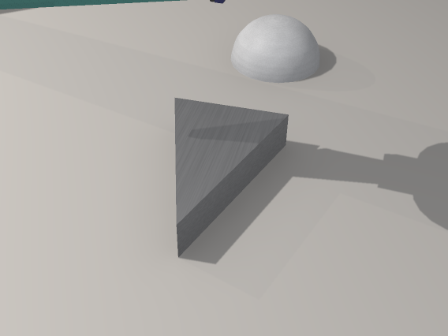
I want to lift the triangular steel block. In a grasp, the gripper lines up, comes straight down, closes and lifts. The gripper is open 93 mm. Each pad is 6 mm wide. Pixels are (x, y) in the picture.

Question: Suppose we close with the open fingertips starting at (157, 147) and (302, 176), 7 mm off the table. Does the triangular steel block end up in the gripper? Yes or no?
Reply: Yes
